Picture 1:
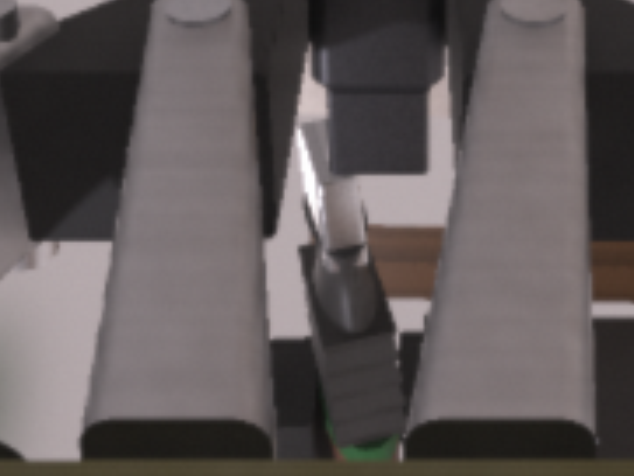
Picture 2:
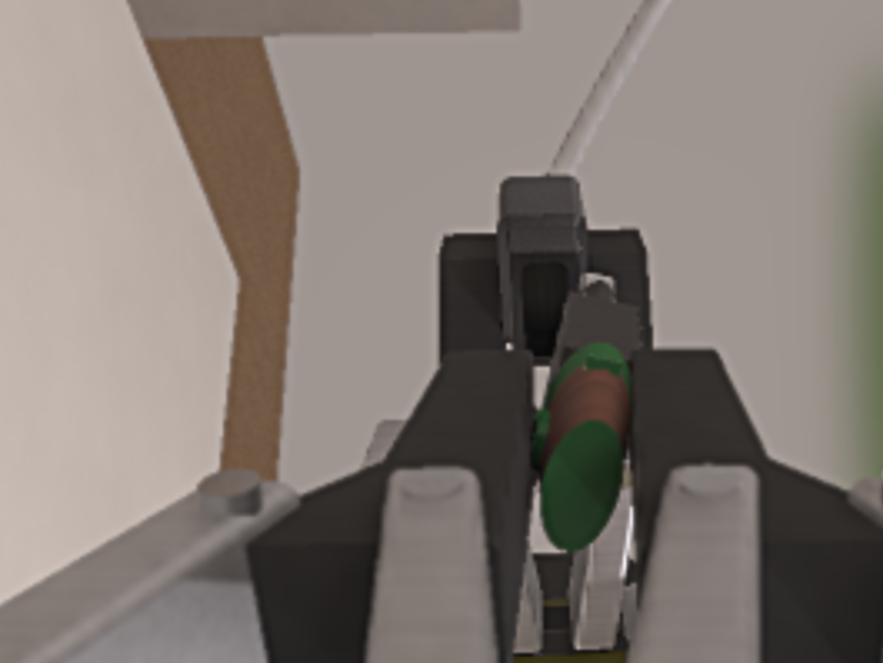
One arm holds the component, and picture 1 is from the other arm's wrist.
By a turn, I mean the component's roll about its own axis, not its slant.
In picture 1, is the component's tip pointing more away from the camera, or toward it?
Toward
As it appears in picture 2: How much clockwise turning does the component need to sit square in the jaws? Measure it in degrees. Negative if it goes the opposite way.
-14
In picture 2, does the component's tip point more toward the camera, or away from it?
Away
